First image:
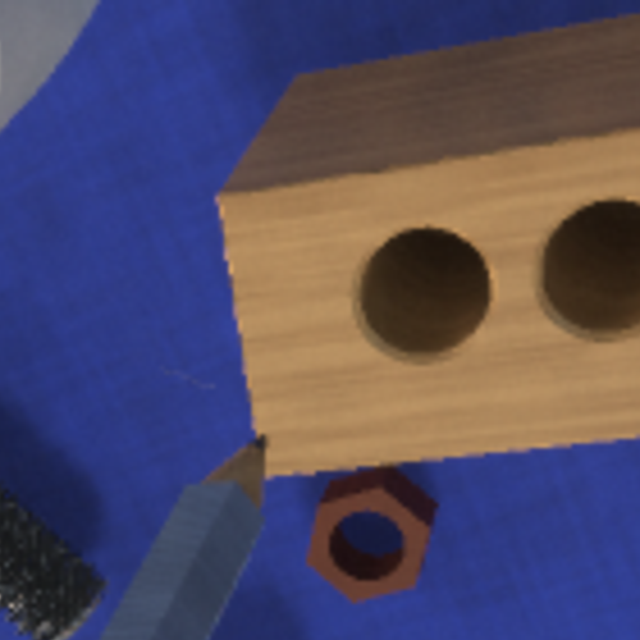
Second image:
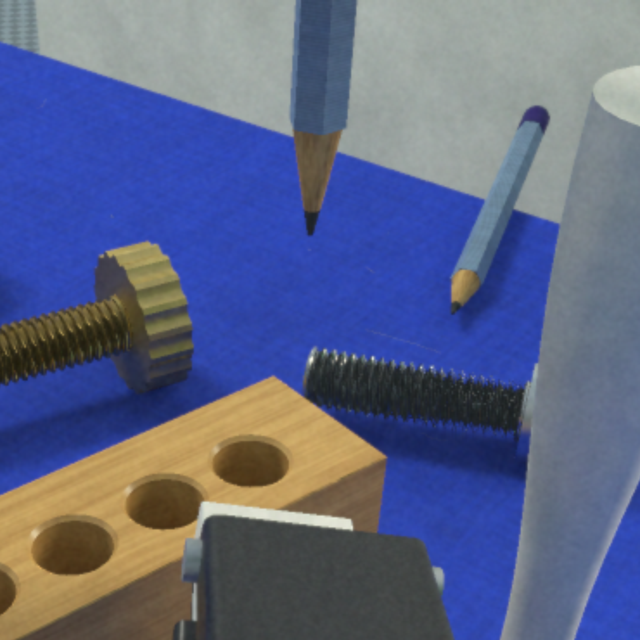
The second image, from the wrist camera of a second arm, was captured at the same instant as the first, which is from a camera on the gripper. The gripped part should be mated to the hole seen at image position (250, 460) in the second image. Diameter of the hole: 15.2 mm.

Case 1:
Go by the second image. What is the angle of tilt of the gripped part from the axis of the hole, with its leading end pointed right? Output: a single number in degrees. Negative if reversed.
0
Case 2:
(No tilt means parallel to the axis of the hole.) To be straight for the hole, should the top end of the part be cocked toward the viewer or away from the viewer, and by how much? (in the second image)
Toward the viewer, 2°
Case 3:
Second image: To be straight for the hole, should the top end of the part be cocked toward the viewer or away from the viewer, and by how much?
Toward the viewer, 2°
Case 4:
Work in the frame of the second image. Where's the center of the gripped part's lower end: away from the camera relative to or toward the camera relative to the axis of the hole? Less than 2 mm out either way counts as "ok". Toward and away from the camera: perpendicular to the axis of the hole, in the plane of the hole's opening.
Away
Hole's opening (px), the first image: [423, 294]
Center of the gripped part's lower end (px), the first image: [262, 438]
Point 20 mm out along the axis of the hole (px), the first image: [394, 360]
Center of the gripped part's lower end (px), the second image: [310, 234]
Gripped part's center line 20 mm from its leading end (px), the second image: [318, 117]
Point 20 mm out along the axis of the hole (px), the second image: [253, 374]
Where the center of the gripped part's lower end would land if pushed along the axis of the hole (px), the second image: [296, 452]
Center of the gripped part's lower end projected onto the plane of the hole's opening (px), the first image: [344, 277]
